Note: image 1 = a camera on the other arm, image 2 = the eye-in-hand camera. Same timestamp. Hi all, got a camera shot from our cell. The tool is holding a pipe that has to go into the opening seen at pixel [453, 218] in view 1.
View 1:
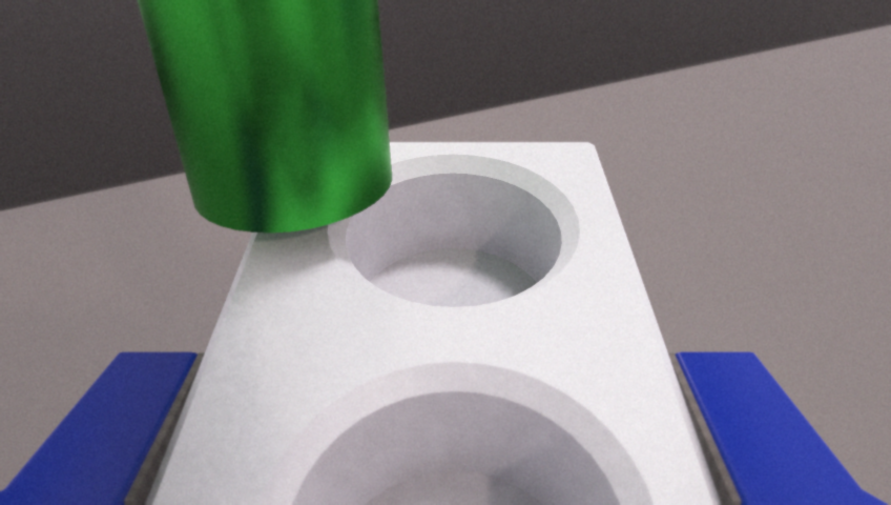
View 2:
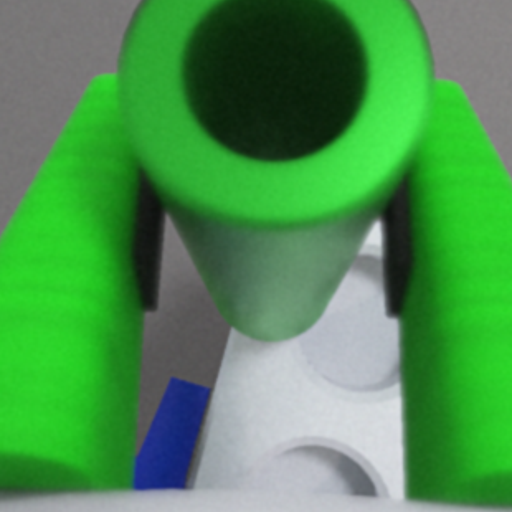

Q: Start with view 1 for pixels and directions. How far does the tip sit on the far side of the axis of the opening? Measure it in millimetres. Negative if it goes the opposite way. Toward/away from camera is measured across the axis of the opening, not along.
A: 6.2

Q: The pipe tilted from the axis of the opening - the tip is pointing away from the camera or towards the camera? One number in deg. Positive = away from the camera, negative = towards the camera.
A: -7

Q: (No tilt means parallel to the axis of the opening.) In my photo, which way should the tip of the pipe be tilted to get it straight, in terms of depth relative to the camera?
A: Away from the camera

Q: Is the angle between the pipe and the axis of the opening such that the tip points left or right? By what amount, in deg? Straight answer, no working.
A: 1° right
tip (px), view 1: (295, 182)
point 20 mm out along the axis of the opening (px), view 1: (454, 68)
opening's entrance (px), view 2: (363, 322)
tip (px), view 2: (271, 278)
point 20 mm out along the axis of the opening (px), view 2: (372, 327)
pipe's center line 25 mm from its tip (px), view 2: (271, 261)
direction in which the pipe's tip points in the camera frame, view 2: [0.03, 0.31, 0.95]
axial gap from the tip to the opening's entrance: 3.3 mm
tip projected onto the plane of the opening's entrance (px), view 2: (271, 278)
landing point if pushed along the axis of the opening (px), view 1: (299, 203)
